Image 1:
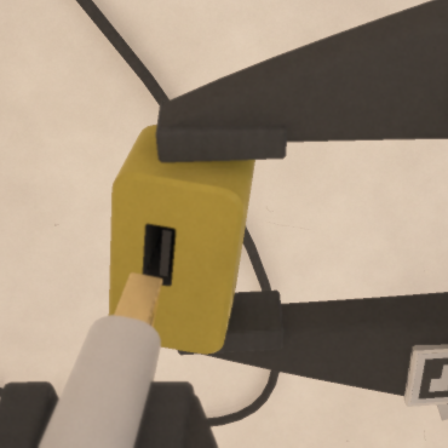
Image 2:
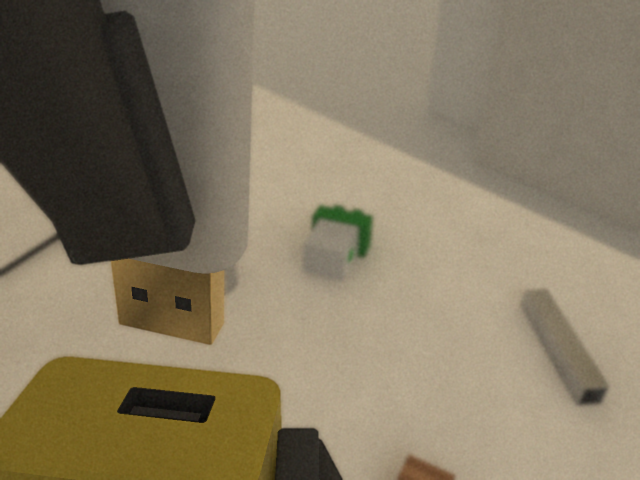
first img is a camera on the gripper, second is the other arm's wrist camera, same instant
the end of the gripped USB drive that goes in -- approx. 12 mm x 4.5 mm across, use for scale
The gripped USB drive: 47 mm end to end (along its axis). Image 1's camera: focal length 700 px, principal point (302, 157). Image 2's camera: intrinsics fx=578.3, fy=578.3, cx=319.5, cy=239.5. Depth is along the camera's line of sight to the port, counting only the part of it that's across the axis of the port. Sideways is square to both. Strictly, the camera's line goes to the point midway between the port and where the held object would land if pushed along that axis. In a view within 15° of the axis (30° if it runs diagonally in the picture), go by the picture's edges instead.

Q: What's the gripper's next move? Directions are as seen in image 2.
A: Tilt the gripped USB drive's rear end 4 deg to the left and 4 deg further from the camera, pivoting on its tip. Twist it 4 deg anticlockwise, as seen from its rear end. Shift the gripped USB drive 0.22 cm to the left and 0.21 cm further from the camera. Then slide it straight in.
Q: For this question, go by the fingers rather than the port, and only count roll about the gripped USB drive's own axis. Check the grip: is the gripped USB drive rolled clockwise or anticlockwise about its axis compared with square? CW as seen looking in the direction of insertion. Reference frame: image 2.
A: Clockwise
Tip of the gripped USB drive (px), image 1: (140, 307)
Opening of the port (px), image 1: (158, 255)
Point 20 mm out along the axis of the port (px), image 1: (123, 348)
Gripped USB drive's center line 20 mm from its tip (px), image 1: (103, 417)
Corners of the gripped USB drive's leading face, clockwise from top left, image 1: (130, 271), (163, 277), (150, 342), (119, 336)
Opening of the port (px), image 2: (167, 404)
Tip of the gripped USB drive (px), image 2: (172, 324)
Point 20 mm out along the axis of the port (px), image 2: (146, 283)
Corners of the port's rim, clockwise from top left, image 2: (131, 386), (216, 395), (205, 423), (115, 413)
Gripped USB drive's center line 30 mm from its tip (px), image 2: (157, 83)
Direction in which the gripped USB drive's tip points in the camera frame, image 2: [-0.09, 0.84, 0.54]
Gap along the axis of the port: 1.48 cm
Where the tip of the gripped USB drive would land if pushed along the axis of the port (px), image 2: (185, 411)
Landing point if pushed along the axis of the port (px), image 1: (165, 243)
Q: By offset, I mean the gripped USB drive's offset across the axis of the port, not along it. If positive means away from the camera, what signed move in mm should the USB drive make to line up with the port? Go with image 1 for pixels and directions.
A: +3.0 mm
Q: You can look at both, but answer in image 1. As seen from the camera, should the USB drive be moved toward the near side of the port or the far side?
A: far
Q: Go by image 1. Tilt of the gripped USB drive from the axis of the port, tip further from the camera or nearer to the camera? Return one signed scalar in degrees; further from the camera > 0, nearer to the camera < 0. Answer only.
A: 5
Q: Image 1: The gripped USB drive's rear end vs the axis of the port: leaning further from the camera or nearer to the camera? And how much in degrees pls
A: Nearer, 5 deg
